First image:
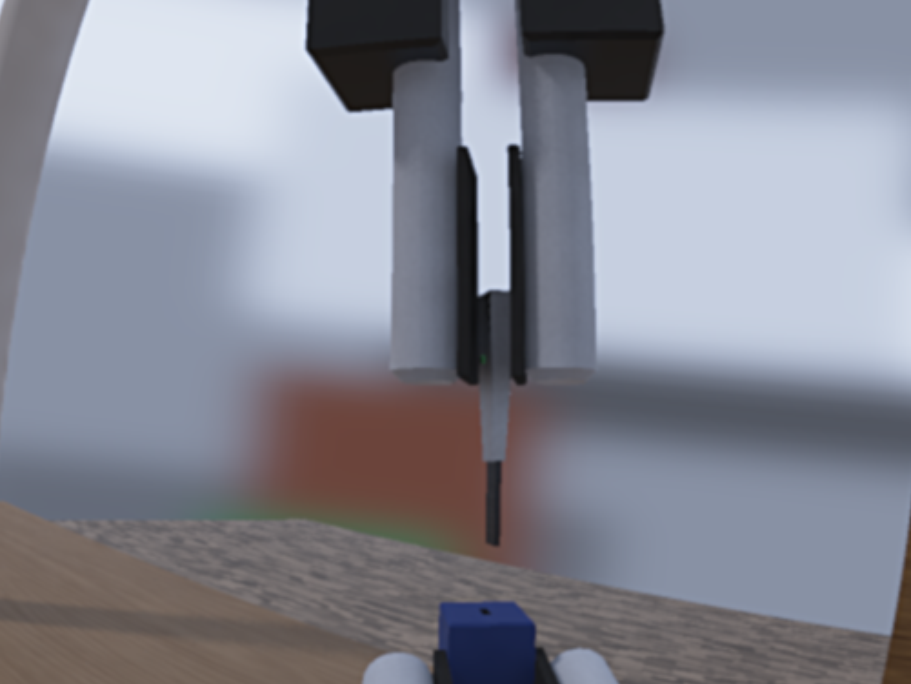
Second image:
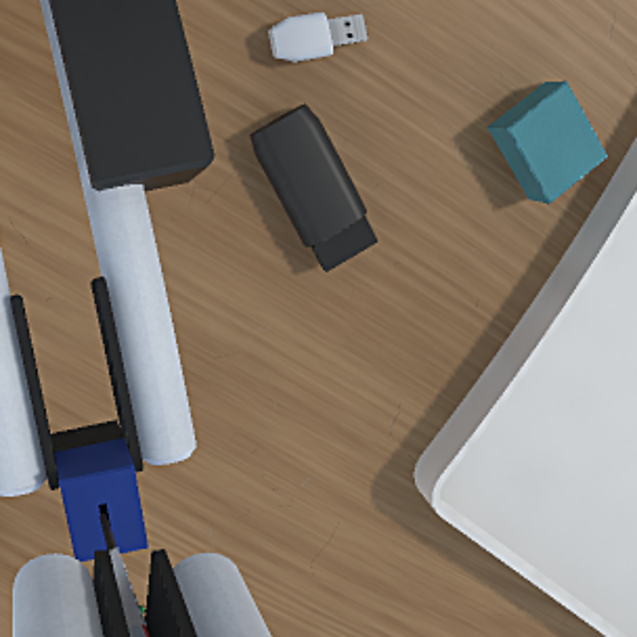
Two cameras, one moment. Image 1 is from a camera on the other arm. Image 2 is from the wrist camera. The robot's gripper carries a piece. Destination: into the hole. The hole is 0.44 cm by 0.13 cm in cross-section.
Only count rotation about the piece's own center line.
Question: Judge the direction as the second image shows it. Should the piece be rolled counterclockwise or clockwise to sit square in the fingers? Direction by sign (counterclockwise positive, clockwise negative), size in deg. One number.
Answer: -23

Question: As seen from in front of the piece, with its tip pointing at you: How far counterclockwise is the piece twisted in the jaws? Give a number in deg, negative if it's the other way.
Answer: -23

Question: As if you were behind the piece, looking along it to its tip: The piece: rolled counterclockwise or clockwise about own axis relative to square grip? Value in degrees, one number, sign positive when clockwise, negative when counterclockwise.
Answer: -23

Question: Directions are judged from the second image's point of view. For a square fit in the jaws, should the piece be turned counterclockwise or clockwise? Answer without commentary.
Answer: Clockwise
